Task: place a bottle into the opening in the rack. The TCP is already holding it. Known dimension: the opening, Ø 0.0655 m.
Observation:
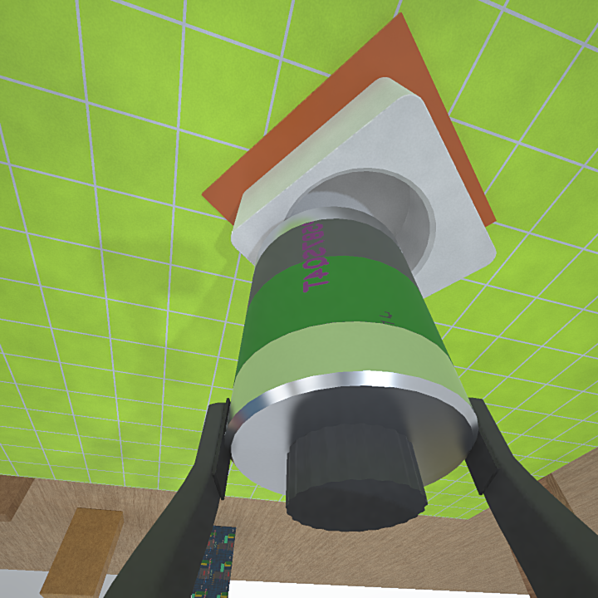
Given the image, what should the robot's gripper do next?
Move the bottle 15 mm right and 5 mm to the near side. Then slide it straight in.
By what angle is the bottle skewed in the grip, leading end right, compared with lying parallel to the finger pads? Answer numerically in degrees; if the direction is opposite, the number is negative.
1
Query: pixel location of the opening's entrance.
[356, 246]
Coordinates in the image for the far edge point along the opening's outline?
[365, 299]
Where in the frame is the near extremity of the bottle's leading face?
[313, 211]
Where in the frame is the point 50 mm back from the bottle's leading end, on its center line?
[338, 360]
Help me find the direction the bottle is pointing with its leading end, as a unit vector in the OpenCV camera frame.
[0.00, -0.64, 0.77]
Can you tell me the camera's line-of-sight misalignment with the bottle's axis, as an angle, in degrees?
35°
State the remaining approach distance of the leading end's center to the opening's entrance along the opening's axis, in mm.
9 mm
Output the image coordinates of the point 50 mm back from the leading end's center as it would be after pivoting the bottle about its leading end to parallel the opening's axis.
[339, 361]
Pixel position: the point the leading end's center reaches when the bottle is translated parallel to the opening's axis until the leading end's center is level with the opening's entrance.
[326, 262]
